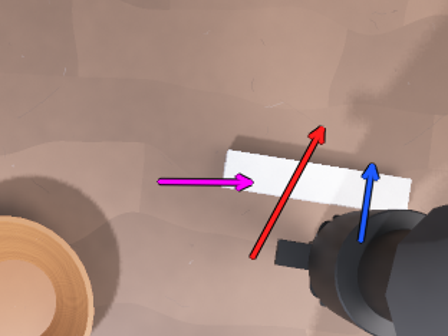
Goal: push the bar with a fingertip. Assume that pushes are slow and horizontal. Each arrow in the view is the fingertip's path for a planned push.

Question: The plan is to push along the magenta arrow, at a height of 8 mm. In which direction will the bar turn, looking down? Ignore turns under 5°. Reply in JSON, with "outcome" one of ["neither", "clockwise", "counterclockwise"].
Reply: {"outcome": "neither"}
